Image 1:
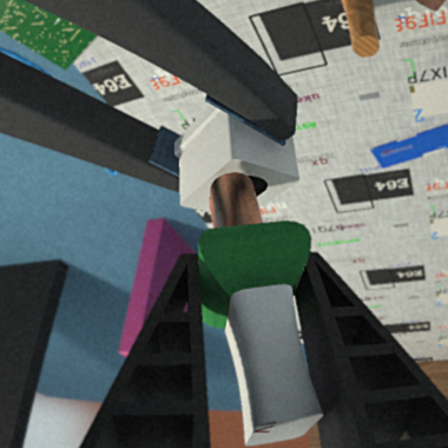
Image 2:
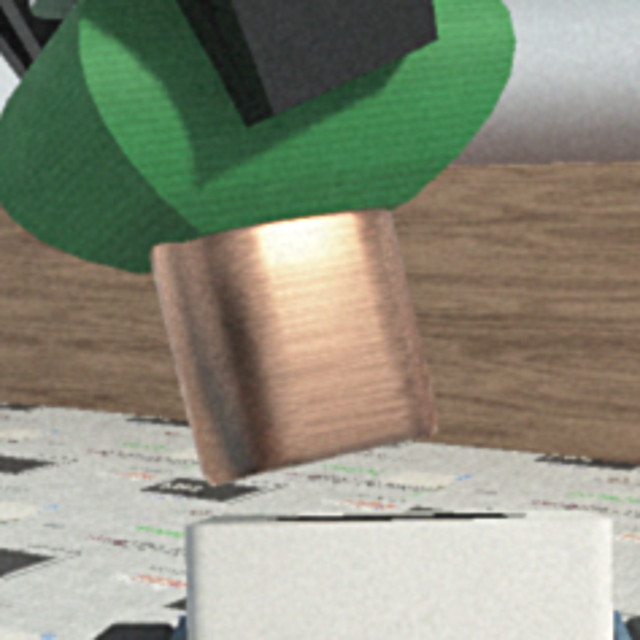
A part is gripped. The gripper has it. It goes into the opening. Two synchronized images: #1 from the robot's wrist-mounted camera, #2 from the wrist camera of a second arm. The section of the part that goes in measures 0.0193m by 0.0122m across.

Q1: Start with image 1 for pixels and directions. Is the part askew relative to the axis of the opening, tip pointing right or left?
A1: left
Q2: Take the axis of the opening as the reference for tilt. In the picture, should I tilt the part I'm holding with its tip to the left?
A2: No
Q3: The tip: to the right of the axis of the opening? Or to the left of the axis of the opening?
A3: left
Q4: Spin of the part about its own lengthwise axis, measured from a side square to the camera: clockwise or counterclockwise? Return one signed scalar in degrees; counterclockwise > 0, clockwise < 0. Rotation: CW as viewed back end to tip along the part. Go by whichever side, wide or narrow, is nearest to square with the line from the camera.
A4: -12
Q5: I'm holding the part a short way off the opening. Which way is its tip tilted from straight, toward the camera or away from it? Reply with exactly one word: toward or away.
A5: away
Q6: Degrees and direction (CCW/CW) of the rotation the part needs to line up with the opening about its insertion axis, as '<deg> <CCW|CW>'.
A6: 28 CW
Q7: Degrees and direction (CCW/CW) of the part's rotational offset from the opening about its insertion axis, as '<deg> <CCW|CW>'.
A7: 28 CCW
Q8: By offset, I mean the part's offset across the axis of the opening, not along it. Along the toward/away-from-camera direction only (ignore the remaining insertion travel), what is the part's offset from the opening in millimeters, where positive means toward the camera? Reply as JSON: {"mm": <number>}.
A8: {"mm": 8.5}
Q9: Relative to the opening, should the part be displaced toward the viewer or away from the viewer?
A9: Away from the viewer
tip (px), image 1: x=230, y=193
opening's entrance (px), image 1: x=238, y=192
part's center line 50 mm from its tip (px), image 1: x=266, y=357
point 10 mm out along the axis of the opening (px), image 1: x=240, y=221
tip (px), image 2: x=324, y=459
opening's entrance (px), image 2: x=397, y=517
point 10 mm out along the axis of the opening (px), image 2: x=395, y=393
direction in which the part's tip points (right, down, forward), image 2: [0.23, 0.97, 0.05]
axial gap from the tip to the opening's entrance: 4.7 mm
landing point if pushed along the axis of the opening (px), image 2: x=325, y=521
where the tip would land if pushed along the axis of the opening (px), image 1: x=229, y=179
